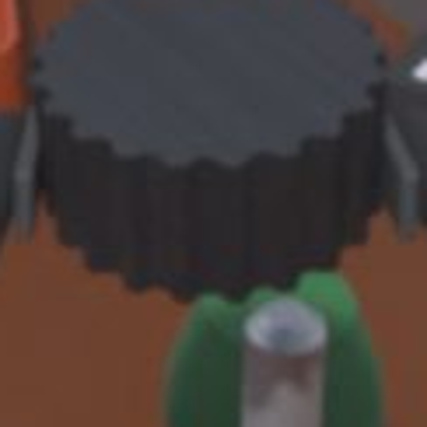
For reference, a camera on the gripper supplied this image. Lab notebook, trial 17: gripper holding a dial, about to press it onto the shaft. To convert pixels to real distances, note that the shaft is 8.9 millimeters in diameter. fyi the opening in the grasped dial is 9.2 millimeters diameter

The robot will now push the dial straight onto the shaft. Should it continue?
No. Swing the dial's back end 3 degrees to the right and 4 degrees further from the camera, pivoting on its leading end. Move the dial 0.0084 m to the right and 0.0044 m further from the camera. Then slide it straight on.
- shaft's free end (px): (286, 313)
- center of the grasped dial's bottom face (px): (212, 185)
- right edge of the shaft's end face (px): (308, 314)
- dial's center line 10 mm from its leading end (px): (210, 107)
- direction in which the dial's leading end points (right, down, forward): [0.05, 0.86, 0.51]
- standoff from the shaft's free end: 0.0197 m
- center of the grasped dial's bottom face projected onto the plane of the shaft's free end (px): (209, 335)
